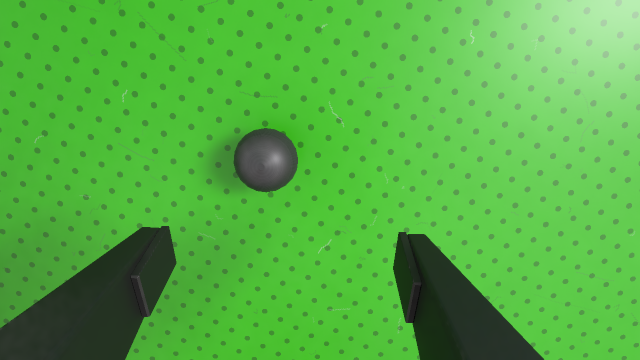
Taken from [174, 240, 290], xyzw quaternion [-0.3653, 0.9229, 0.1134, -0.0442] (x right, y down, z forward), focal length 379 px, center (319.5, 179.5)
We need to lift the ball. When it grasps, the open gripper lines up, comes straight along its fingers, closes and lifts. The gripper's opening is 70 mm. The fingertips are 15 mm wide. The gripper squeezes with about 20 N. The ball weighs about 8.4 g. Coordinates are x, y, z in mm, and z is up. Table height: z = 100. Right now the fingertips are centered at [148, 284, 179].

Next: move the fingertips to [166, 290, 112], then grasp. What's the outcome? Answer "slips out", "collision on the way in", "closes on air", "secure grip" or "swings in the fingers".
secure grip

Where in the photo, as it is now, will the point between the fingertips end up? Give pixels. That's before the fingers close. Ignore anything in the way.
[261, 174]
